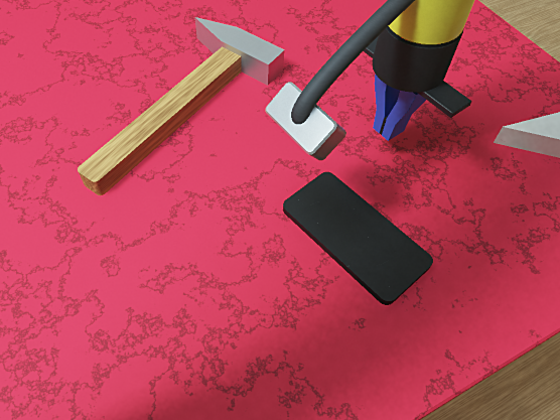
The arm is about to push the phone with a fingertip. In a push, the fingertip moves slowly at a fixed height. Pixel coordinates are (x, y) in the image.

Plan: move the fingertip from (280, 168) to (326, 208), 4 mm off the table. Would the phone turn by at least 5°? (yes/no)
no
